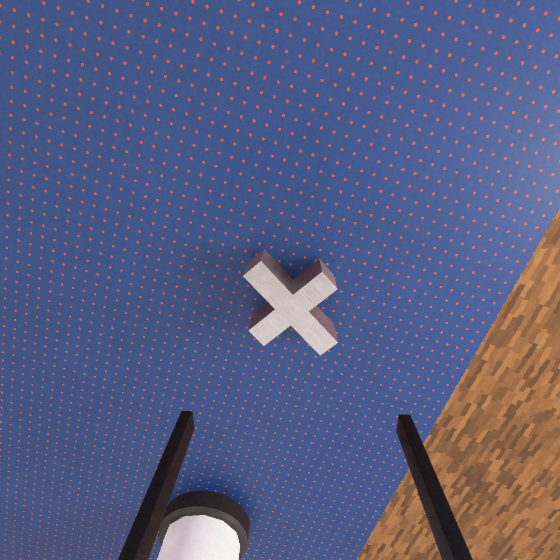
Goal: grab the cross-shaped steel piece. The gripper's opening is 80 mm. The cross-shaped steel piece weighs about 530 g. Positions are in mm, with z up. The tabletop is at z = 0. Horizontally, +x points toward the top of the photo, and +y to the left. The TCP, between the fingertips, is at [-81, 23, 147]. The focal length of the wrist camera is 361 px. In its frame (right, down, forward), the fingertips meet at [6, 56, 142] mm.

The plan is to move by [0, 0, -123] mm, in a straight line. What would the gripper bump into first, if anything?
Nothing

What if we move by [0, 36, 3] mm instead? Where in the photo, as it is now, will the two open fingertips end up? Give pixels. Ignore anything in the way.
[102, 422] and [305, 425]

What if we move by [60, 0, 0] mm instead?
[180, 278] and [416, 278]

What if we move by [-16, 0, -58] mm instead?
[223, 368] and [365, 369]

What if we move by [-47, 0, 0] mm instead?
[202, 504] and [384, 509]

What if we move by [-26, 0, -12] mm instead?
[205, 446] and [383, 449]

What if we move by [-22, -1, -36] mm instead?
[218, 403] and [375, 405]
